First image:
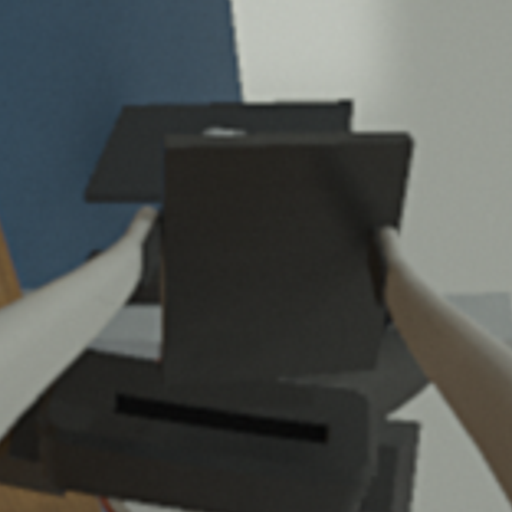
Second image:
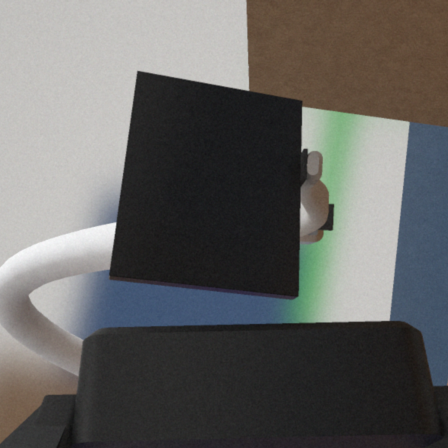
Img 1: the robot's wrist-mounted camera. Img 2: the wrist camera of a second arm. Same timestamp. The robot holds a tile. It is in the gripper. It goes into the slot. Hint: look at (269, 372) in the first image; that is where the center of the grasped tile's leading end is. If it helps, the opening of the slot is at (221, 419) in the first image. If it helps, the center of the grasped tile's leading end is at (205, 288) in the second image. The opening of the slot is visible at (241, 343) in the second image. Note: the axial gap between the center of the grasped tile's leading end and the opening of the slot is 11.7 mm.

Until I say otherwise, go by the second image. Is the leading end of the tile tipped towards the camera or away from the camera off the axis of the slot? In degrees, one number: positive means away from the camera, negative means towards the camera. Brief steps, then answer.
Leading end at (205, 288)
50 mm back along its center line: (219, 102)
If it were straight, that would be at (205, 123)
The difference has a component of 24.0 px towards the camera
At about 2.56 px/mm, that's 24.0 / 2.56 = 9.4 mm
Its tail end leans asin(9.4 / 50) = 11° that way, so its leading end points away from the camera
Final answer: 11

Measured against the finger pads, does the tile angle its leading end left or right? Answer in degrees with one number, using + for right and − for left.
0

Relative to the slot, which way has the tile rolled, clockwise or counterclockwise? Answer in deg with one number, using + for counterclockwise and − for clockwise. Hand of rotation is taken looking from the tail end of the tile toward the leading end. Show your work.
Across its leading end, its midline runs from (108, 277) to (295, 298)
Matched to the slot, that would run from (111, 283) to (300, 294)
So it's rolled about 13° counterclockwise
Final answer: 13

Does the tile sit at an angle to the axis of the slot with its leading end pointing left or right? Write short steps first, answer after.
Leading end at (205, 288)
50 mm back along its center line: (219, 102)
If it were straight, that would be at (205, 123)
The difference has a component of 15.3 px right
At about 3.7 px/mm, that's 15.3 / 3.7 = 4.1 mm
Its tail end leans asin(4.1 / 50) = 5° that way, so its leading end points left
Final answer: Left

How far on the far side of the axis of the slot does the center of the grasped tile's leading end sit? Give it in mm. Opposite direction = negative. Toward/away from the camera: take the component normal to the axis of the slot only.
-5.1

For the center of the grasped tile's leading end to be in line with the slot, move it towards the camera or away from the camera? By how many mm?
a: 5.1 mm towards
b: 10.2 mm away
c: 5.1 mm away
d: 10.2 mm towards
c

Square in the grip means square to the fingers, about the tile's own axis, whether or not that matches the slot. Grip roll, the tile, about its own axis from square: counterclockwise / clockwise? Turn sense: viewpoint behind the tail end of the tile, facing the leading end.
Counterclockwise
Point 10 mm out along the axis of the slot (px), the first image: (226, 391)
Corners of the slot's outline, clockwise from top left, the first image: (116, 392), (328, 423), (327, 443), (112, 411)
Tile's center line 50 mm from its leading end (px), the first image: (289, 157)
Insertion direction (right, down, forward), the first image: [-0.15, 0.79, 0.59]
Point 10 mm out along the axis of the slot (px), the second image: (240, 303)
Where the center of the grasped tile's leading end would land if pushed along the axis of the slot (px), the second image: (205, 337)
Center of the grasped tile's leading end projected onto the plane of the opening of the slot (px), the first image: (261, 404)

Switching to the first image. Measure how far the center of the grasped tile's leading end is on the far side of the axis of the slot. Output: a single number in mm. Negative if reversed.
5.9

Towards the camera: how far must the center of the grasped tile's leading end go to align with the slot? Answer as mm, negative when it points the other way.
5.9

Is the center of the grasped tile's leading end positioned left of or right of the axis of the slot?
Right

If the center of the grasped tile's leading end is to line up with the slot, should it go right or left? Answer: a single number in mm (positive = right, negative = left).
-7.5
